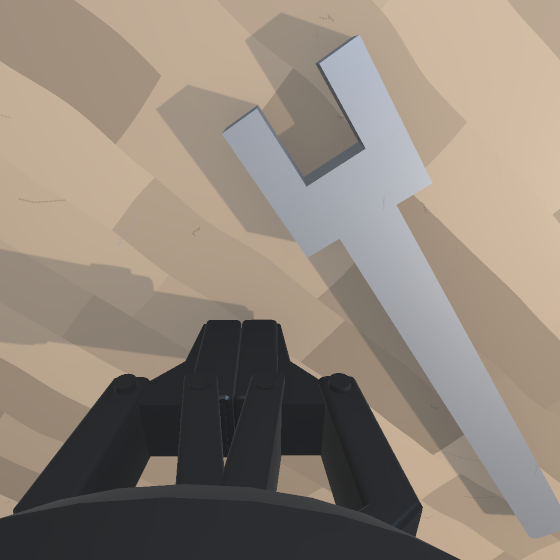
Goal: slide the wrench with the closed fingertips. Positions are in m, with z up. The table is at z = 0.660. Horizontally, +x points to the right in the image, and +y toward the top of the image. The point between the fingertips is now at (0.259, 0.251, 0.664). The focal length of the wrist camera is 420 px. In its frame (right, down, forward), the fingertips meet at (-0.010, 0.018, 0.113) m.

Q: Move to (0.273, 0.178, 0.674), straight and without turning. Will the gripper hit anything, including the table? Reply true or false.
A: false

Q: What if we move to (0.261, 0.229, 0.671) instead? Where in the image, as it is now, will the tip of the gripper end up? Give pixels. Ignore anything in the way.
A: (252, 425)
